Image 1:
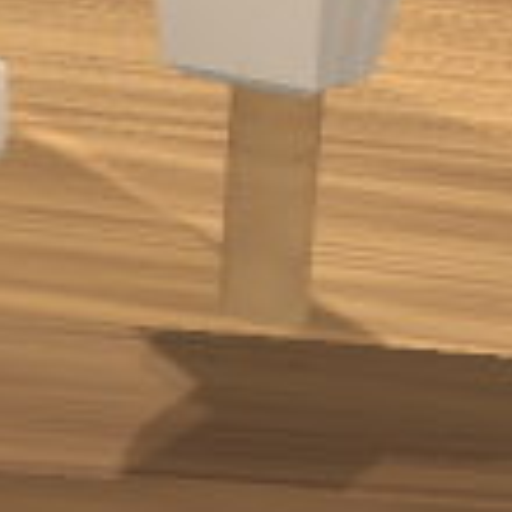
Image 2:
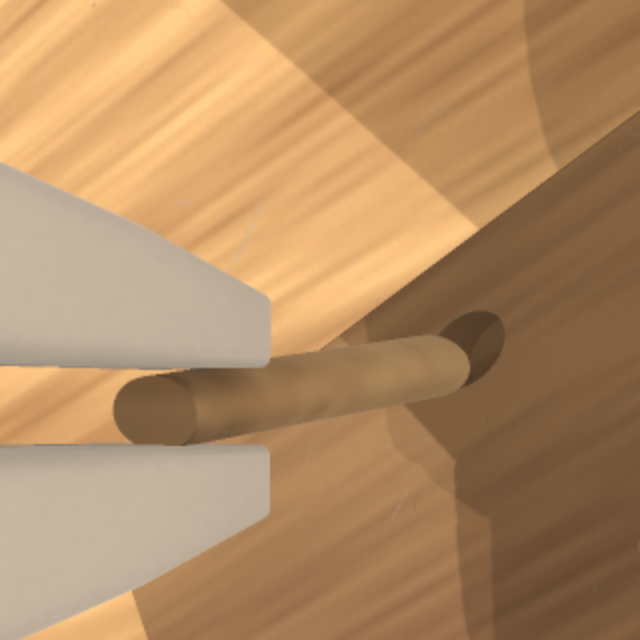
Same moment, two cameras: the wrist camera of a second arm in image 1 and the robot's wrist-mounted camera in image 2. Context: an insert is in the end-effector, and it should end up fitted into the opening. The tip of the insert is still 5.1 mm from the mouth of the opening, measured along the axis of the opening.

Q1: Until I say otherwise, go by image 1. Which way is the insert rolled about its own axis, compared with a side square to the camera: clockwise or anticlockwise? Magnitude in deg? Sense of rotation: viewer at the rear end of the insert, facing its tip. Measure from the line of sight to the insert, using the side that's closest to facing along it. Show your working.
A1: Across its tip, its midline runs from [220, 303] to [304, 323]
Square to the camera, that would run from [215, 310] to [308, 316]
So it's rolled about 23° clockwise
Final answer: clockwise, 23°
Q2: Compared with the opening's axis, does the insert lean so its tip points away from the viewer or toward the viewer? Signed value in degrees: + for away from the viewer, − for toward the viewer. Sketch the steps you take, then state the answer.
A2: Tip at [262, 313]
20 mm back along its center line: [276, 96]
If it were straight, that would be at [284, 92]
The difference has a component of 4.2 px toward the viewer
At about 2.47 px/mm, that's 4.2 / 2.47 = 1.7 mm
Its rear end leans asin(1.7 / 20) = 5° that way, so its tip points away from the viewer
Final answer: +5
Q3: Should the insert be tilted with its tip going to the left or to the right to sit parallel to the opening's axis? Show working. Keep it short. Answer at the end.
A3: Tip at [262, 313]
20 mm back along its center line: [276, 96]
If it were straight, that would be at [284, 92]
The difference has a component of 7.3 px to the left
At about 11.73 px/mm, that's 7.3 / 11.73 = 0.6 mm
Its rear end leans asin(0.6 / 20) = 2° that way, so its tip points to the right
Final answer: left
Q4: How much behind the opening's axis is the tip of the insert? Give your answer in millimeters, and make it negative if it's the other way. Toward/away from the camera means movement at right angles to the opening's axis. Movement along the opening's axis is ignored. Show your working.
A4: Image 1: tip at [262, 313], opening at [256, 362]
Image 2: tip at [428, 366], opening at [464, 350]
Let g be the gap along the axis, d the offset away from image 1's camera, and s the offset to the right in image 1
s ≈ 0.1 mm
In image 1 it looks 4.4 mm out along the axis: 0.94 g + 0.33 d = 4.4
In image 2 it looks 1.2 mm across the axis (down is positive): -0.92 d - 0.39 s = 1.2
Solving: g = 5.2 mm, d = -1.3 mm
Final answer: -1.3
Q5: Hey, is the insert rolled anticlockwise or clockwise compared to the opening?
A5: clockwise
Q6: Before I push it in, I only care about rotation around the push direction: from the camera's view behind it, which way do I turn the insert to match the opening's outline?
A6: Counterclockwise
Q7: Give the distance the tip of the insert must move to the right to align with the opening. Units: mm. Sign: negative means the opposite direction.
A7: -0.1
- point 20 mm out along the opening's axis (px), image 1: [278, 147]
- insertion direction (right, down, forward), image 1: [-0.11, 0.94, 0.33]
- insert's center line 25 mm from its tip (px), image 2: [176, 409]
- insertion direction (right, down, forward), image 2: [0.62, -0.03, 0.78]
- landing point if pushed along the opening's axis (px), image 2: [470, 365]
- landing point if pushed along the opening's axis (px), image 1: [256, 367]
